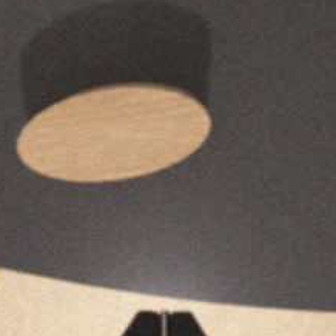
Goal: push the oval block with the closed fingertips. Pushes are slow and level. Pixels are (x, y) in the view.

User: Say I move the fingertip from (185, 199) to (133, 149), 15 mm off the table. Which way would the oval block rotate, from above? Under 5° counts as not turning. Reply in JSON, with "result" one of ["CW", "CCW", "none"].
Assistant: {"result": "none"}
